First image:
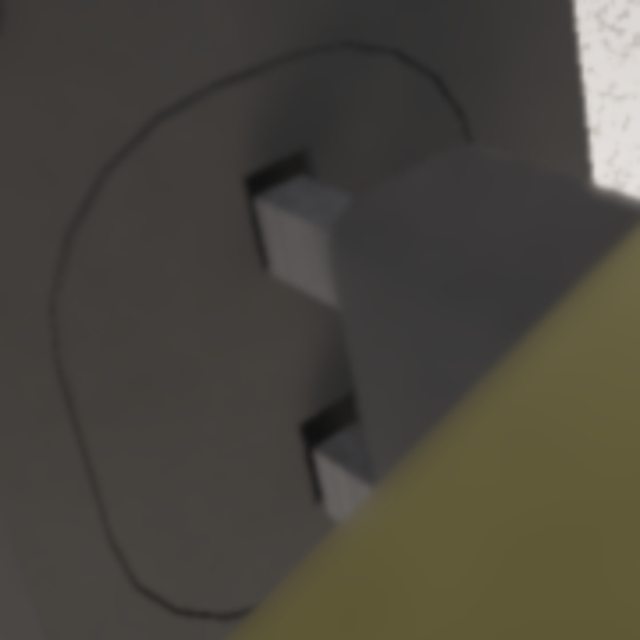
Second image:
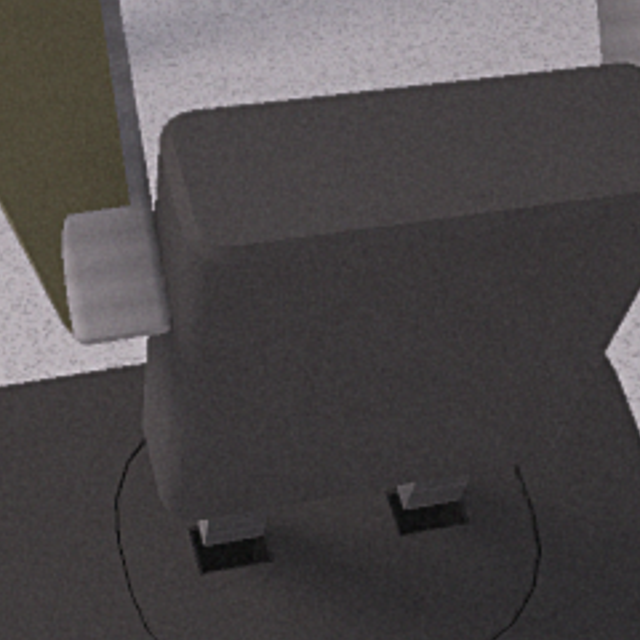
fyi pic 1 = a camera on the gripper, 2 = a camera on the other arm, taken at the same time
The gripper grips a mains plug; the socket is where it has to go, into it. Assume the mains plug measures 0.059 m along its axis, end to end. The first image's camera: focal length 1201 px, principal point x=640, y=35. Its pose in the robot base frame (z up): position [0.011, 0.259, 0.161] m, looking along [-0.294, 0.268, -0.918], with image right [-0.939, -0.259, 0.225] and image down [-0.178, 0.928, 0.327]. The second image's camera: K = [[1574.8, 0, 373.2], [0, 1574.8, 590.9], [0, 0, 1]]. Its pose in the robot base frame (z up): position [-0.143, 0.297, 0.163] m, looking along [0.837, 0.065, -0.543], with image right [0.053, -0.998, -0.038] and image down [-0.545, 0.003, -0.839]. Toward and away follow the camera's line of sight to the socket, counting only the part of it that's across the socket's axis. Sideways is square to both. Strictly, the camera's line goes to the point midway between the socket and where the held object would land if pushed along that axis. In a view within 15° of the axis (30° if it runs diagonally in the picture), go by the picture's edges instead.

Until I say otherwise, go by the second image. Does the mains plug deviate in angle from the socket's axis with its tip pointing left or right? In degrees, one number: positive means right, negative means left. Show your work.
Tip at x=328, y=508
50 mm back along its center line: x=415, y=227
If it were straight, that would be at x=398, y=215
The difference has a component of 19.2 px right
At about 12.77 px/mm, that's 19.2 / 12.77 = 1.5 mm
Its tail end leans asin(1.5 / 50) = 2° that way, so its tip points left
=> -2
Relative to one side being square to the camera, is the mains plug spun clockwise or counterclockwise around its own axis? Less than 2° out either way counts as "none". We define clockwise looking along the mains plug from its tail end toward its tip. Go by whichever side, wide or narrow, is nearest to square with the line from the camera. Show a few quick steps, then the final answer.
Across its tip, its midline runs from x=199, y=531 to x=452, y=485
Square to the camera, that would run from x=202, y=468 to x=454, y=547
So it's rolled about 30° counterclockwise
=> counterclockwise
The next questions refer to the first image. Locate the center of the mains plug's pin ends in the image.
x=312, y=349
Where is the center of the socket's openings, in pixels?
x=312, y=332
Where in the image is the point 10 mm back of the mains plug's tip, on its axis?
x=391, y=395
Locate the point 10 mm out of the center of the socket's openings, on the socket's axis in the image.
x=388, y=380
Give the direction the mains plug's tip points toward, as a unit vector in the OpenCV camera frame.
[-0.75, -0.16, 0.65]
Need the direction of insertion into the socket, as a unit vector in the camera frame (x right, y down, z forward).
[-0.73, -0.18, 0.66]
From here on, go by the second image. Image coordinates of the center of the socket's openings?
x=330, y=525
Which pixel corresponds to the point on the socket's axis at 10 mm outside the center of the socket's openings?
x=341, y=481
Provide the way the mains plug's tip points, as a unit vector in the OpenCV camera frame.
[-0.16, 0.39, 0.91]
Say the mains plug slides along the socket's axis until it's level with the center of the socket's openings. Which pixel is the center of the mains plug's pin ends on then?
x=327, y=515
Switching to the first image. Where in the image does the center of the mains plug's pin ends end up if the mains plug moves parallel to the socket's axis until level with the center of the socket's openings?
x=299, y=341
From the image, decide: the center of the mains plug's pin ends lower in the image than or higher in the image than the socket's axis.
lower
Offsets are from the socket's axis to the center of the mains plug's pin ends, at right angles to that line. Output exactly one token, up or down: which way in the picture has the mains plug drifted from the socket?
down
